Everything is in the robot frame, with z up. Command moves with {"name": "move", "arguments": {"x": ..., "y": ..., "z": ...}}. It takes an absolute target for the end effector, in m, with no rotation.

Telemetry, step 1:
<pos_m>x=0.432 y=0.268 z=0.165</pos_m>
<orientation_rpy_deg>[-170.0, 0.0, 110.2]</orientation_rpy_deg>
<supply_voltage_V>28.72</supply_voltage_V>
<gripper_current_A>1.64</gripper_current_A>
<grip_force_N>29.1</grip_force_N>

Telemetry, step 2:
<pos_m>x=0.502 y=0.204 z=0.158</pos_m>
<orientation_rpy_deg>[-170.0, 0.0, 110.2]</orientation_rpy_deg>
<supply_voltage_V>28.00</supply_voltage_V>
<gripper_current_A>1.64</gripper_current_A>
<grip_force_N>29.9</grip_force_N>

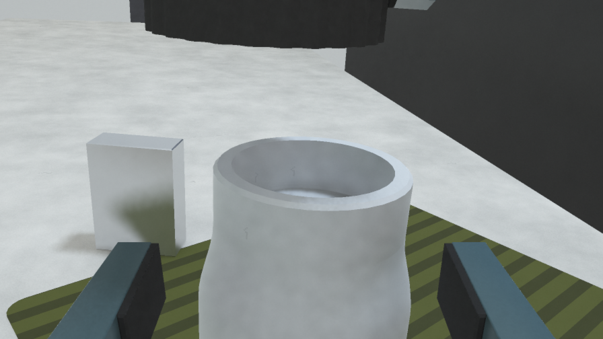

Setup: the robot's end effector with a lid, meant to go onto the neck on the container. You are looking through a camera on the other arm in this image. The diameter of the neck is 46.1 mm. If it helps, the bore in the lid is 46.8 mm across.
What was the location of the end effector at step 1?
x=0.432 y=0.268 z=0.165
